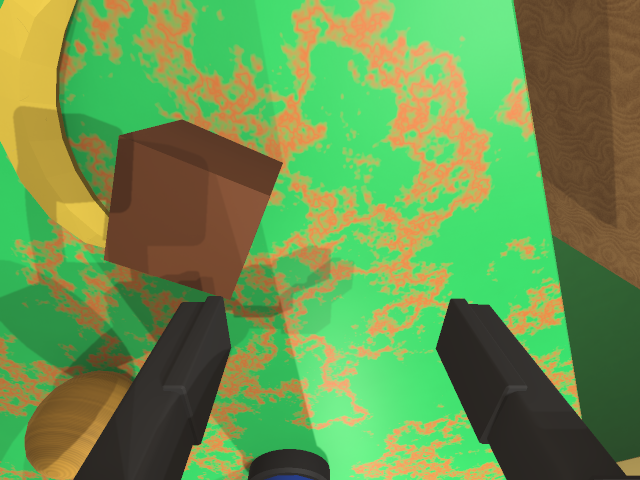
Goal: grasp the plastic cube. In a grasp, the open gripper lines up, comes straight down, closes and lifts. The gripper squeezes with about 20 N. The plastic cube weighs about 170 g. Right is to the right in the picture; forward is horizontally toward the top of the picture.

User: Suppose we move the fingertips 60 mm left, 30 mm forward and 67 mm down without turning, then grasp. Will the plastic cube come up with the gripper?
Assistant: Yes

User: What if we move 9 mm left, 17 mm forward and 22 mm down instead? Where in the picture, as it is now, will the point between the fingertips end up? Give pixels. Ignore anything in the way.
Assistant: (313, 255)

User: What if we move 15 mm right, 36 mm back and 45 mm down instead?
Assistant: (355, 313)

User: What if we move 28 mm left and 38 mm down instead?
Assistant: (274, 269)

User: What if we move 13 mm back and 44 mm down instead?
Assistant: (329, 282)
